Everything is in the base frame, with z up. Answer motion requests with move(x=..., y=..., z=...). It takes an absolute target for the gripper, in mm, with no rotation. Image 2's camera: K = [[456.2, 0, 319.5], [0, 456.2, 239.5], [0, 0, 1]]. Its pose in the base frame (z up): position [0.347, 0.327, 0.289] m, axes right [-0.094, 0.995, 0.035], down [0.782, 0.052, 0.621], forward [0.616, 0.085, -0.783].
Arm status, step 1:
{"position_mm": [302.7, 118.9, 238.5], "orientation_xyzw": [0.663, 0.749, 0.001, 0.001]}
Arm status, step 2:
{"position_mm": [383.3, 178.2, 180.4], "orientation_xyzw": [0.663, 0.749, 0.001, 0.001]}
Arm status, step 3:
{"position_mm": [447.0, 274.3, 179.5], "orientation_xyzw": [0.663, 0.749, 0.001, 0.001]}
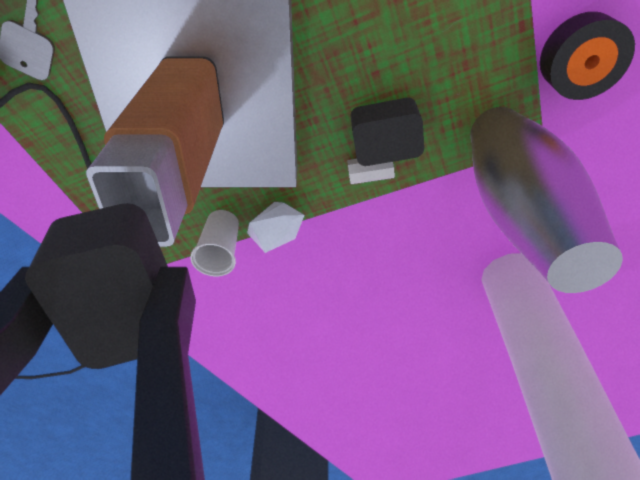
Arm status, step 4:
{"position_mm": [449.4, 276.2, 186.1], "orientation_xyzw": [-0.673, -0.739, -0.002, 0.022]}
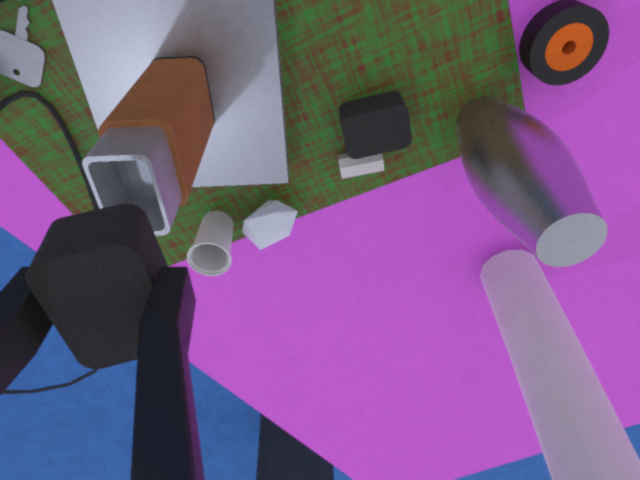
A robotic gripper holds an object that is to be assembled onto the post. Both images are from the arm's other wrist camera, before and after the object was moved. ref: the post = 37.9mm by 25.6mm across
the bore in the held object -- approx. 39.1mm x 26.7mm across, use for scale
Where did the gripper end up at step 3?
[447.0, 274.3, 179.5]
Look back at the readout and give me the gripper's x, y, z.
[449.4, 276.2, 186.1]
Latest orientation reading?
[-0.673, -0.739, -0.002, 0.022]
